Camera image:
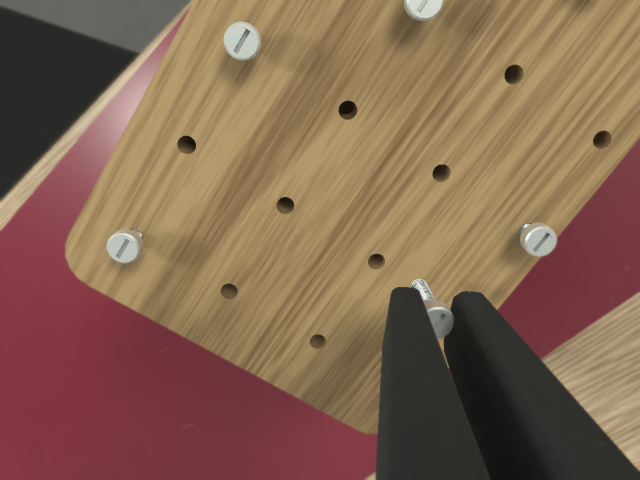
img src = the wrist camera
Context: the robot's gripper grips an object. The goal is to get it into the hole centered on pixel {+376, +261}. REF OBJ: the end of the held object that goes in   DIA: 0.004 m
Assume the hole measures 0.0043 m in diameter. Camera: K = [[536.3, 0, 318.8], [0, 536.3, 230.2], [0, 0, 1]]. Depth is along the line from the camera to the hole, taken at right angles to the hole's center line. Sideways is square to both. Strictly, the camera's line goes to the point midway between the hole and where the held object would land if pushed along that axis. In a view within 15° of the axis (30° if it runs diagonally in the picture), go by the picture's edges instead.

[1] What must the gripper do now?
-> Shift the object 7.5 mm left and 7.0 mm closer to the camera. Then push it straight in.
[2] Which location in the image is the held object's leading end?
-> (419, 285)
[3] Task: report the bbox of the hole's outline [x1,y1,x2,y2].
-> [368, 253, 385, 269]
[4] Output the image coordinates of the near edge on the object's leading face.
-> (416, 279)
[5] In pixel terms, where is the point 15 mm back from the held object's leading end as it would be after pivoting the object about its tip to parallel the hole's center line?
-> (432, 314)
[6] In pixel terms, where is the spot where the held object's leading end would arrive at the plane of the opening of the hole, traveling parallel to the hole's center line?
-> (413, 274)
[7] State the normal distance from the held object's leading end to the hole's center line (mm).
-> 10.3 mm
